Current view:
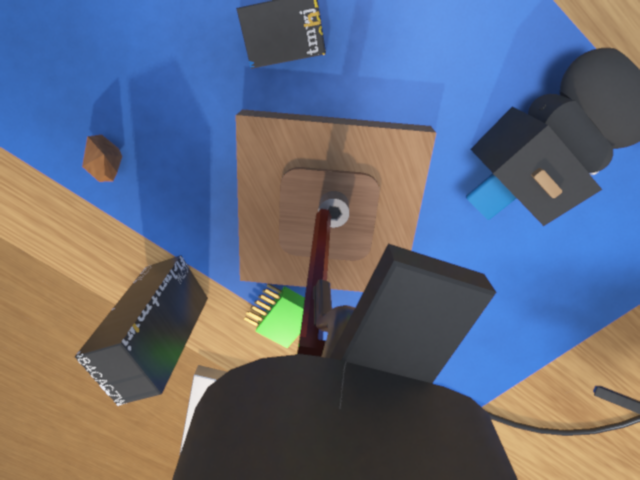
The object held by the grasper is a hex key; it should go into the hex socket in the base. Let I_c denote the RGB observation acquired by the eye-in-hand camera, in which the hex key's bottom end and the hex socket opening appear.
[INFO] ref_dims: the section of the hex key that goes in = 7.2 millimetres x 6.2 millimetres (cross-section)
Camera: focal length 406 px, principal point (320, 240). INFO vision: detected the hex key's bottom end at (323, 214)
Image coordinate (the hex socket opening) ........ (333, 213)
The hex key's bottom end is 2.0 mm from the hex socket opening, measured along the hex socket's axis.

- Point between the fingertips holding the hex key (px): (315, 297)
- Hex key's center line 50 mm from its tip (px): (317, 280)
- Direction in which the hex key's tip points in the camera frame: [0.05, -0.52, 0.85]
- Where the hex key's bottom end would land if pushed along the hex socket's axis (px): (323, 212)
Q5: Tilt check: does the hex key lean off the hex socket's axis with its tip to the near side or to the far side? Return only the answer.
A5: Near side
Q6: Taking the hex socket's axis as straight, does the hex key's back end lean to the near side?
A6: No
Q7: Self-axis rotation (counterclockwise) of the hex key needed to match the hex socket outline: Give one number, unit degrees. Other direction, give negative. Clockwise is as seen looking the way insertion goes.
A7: +5
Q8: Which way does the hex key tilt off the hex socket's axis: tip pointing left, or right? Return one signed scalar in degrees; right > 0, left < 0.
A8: 0
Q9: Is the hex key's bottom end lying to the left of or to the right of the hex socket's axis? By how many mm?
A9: Left, 4.5 mm
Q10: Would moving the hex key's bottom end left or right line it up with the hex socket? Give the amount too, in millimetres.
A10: Right, 4.5 mm
